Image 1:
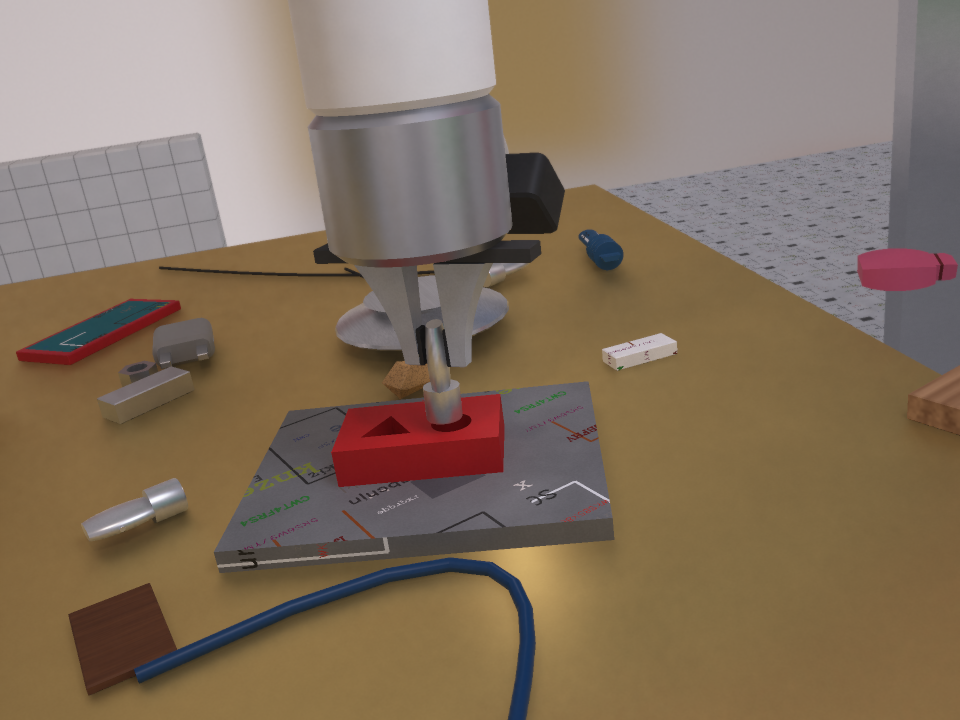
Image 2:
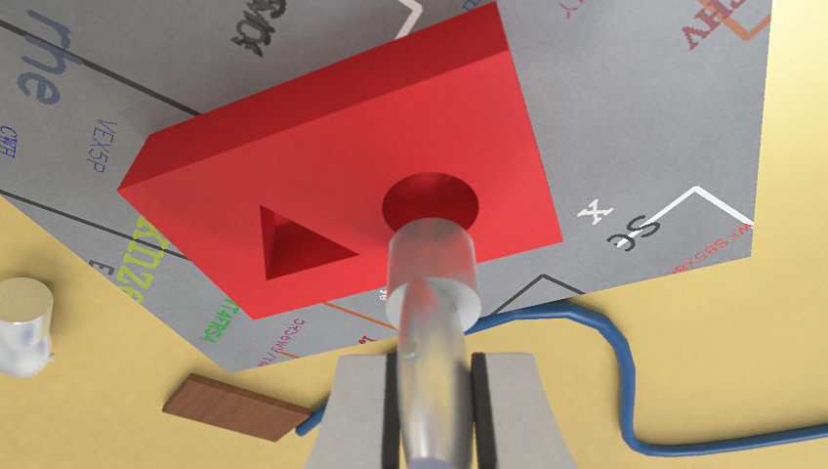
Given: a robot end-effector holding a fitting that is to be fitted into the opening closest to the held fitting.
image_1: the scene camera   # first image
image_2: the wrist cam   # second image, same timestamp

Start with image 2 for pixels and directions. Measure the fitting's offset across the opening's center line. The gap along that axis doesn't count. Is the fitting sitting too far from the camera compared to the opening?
Yes
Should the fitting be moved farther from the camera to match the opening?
No
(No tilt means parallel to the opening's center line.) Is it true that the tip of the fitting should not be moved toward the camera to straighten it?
No
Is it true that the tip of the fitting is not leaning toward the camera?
Yes
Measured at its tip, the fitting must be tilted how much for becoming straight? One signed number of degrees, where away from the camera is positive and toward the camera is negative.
-4.1°
